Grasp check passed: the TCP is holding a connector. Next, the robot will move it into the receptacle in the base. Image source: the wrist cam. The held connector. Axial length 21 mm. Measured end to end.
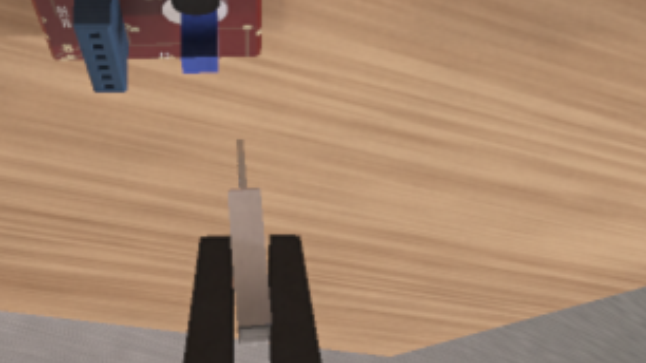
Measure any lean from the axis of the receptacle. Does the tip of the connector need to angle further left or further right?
Further right
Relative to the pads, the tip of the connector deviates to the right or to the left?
left
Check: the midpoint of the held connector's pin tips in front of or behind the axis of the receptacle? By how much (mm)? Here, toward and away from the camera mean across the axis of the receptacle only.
behind, 5.3 mm
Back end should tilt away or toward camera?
toward
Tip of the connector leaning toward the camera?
Yes
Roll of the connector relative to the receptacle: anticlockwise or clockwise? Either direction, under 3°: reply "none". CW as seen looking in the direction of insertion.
none
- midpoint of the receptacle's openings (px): (101,63)
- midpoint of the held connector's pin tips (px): (240,156)
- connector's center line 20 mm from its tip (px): (253,330)
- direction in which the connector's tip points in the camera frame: [-0.07, -0.97, 0.23]
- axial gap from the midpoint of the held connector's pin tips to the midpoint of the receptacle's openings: 8.9 mm
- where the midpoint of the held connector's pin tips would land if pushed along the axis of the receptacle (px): (239,85)
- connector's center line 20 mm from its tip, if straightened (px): (242,327)
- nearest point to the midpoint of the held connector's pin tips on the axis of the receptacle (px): (99,136)
